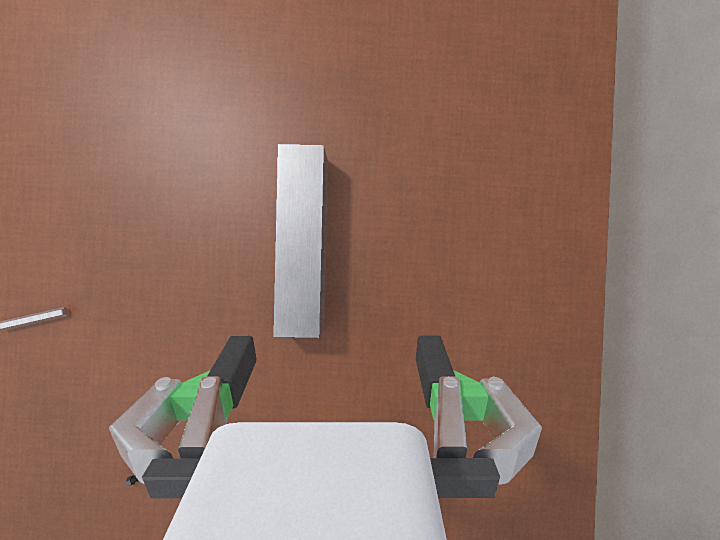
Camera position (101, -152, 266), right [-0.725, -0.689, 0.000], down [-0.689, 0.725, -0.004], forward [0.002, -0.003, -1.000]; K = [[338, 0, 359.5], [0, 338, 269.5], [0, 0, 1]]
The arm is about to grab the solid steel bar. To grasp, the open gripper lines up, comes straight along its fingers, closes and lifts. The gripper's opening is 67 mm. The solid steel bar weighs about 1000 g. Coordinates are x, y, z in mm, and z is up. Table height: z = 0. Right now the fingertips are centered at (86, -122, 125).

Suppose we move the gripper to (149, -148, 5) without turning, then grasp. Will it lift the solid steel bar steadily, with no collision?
Yes
